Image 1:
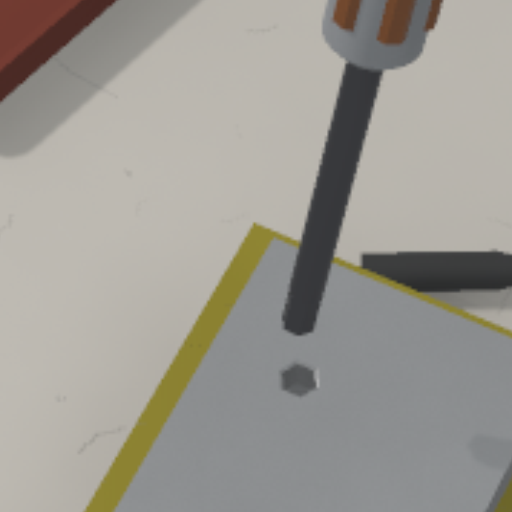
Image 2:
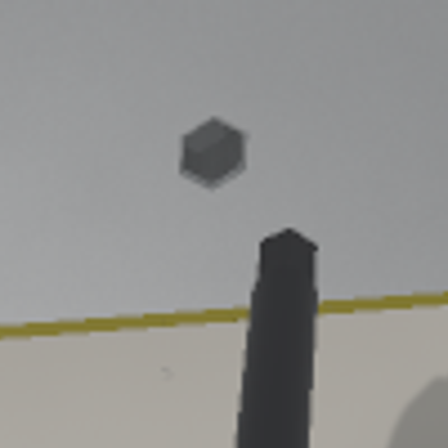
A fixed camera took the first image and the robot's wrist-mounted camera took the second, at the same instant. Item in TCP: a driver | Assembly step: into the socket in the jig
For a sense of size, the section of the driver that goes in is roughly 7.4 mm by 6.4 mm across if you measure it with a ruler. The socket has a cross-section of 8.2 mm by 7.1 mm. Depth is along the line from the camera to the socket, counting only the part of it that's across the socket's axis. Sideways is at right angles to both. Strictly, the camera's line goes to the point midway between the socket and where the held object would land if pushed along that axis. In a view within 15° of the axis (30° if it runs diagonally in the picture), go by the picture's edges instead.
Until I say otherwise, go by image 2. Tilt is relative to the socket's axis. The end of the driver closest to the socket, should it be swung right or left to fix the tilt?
It should be swung left.
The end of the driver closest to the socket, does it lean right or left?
It leans right.
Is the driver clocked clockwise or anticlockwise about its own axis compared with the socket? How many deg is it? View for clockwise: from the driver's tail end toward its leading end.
2° clockwise
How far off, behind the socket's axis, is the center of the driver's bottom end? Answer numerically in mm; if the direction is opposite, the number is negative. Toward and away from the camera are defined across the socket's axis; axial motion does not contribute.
1.3
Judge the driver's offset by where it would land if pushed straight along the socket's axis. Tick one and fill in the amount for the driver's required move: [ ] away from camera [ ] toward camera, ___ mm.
Toward camera, 1.3 mm
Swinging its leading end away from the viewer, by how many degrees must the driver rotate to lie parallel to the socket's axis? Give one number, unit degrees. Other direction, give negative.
-9
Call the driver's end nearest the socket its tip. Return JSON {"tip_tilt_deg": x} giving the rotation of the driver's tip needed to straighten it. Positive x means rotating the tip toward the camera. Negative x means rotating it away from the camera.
{"tip_tilt_deg": 9}
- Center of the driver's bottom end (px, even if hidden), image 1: (297, 325)
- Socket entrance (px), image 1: (299, 378)
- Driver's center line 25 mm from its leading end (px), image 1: (319, 239)
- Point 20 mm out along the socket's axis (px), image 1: (302, 330)
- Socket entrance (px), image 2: (213, 153)
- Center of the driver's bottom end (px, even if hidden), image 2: (288, 256)
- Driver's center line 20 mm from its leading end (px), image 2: (281, 340)
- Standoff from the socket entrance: 26.4 mm
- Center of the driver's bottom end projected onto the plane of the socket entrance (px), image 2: (237, 151)
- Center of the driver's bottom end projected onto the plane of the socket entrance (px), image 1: (293, 389)
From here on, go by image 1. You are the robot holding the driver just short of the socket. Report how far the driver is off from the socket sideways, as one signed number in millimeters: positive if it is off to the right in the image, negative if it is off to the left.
-1.1 mm
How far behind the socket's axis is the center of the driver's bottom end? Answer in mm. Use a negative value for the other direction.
-2.8
